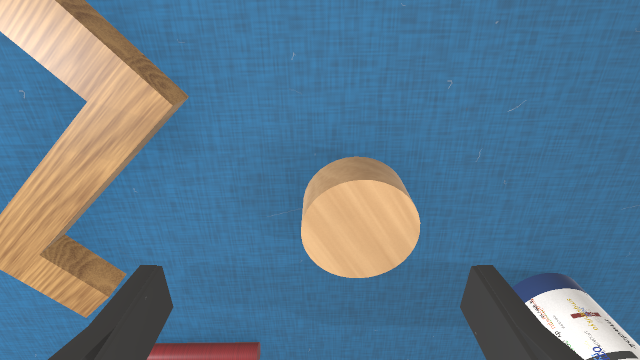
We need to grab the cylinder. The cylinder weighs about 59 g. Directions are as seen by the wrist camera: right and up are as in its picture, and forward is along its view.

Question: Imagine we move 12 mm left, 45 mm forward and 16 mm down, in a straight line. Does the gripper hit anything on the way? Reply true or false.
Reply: false

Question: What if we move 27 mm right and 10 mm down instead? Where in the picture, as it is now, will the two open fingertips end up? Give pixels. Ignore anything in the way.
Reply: (243, 313) and (538, 313)

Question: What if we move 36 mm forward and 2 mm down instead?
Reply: (205, 265) and (430, 265)

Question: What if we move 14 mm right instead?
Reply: (207, 286) and (503, 286)

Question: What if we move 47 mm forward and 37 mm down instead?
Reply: (212, 327) and (422, 327)

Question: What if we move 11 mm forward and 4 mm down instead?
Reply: (181, 287) and (452, 287)

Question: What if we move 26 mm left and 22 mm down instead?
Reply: (95, 346) and (392, 346)

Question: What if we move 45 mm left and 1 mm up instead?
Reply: (42, 283) and (339, 283)
